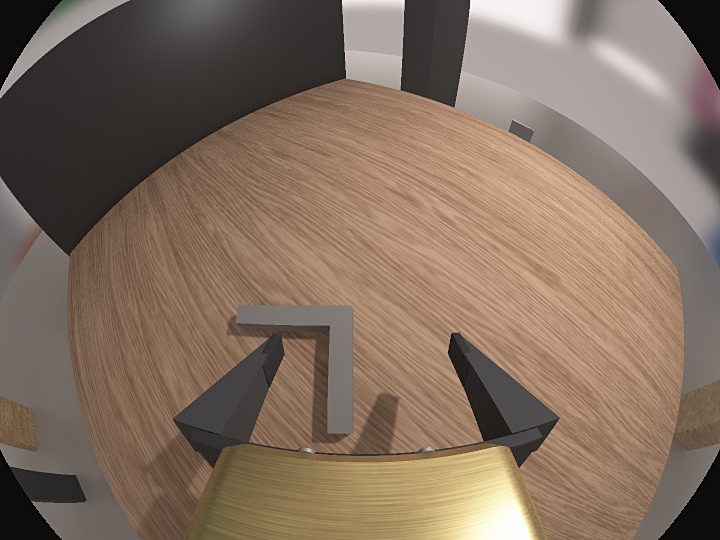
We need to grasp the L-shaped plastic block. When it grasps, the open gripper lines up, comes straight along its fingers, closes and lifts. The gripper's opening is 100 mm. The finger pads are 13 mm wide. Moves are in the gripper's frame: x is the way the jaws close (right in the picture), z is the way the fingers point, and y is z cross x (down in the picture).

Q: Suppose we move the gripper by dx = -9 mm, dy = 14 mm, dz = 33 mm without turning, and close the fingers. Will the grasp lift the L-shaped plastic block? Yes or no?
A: Yes

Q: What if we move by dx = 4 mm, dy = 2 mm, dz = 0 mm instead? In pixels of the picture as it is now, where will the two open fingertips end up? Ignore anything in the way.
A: (289, 347) and (454, 345)

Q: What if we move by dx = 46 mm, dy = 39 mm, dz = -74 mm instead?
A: (357, 497) and (543, 463)
